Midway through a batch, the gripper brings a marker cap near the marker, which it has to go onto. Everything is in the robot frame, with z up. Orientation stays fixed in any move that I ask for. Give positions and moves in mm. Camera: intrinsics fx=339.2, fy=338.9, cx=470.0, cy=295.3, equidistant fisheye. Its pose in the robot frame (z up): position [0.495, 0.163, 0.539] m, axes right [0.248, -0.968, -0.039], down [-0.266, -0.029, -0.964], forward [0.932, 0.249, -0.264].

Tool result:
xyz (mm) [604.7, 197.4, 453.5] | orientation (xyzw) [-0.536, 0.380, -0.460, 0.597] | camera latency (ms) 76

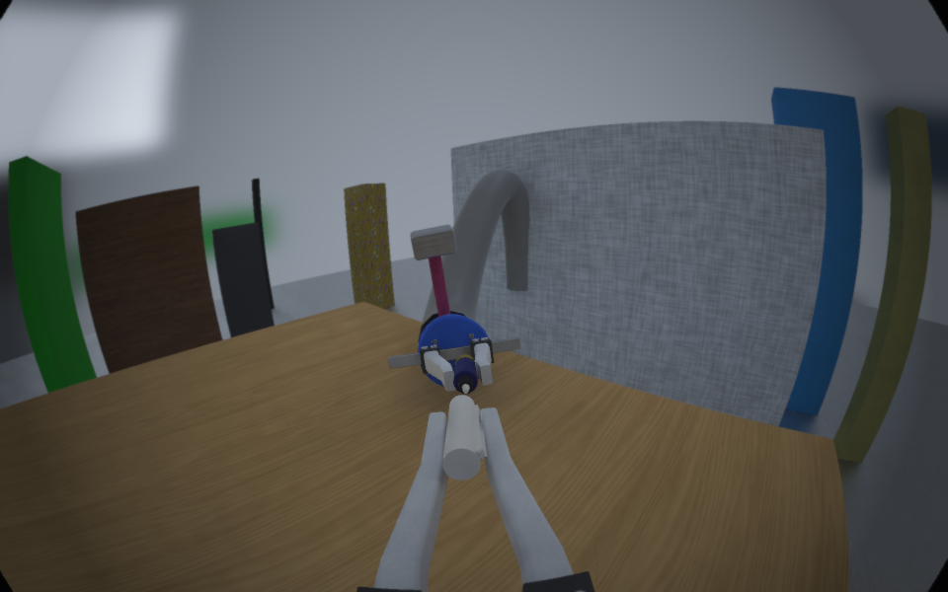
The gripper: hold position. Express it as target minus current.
[0.0, 0.0, 0.0]
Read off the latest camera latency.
76 ms
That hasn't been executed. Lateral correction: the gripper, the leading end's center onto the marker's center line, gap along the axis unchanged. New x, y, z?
[605.1, 195.5, 453.0]
